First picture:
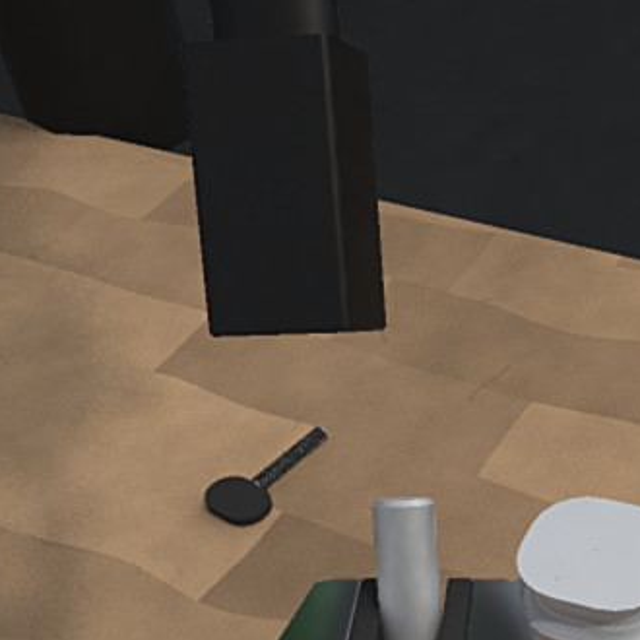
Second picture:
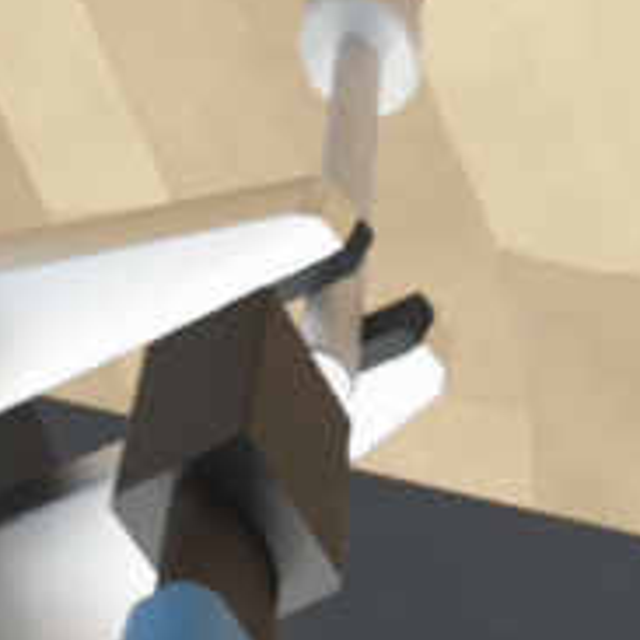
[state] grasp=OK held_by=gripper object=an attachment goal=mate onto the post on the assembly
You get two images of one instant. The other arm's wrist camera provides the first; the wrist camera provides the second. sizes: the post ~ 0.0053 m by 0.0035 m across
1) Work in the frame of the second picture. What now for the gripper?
Roll the attachment 12.7° anticlockwise, as seen from its rear end. Move the attachment 5 mm to the right and 5 mm away from the viewer. Then guide it straight on.
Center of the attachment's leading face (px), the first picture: (300, 333)
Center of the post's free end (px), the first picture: (403, 498)
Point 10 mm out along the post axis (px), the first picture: (394, 376)
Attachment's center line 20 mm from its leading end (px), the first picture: (278, 69)
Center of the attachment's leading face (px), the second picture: (250, 385)
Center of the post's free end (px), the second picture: (326, 377)
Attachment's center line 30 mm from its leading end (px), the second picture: (214, 618)
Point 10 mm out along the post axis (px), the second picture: (320, 441)
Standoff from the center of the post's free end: 14 mm
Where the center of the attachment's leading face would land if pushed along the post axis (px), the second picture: (263, 298)
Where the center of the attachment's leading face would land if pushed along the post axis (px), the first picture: (314, 501)
